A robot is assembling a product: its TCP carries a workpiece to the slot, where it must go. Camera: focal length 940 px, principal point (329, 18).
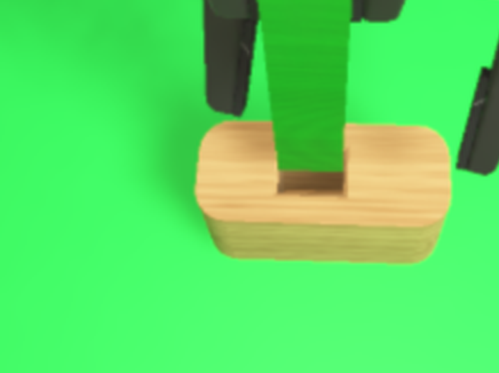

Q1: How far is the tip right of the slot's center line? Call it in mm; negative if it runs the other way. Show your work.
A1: Tip at (310, 150), slot at (311, 170)
Gap along the axis ≈ 11.1 mm
Pushed straight in, it lands at (311, 169)
Its miss has a component of 0.7 px right
Scale that way ≈ 4.4 px/mm
Offset = 0.7 / 4.4 = 0.2 mm
So: +0.2
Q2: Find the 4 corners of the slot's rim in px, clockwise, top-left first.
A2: (279, 147), (344, 148), (343, 193), (276, 191)
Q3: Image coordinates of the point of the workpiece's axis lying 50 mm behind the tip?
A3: (307, 40)
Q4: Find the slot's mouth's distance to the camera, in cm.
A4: 21.7 cm
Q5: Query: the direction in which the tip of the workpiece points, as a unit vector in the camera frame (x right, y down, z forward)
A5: [-0.01, 0.50, 0.87]
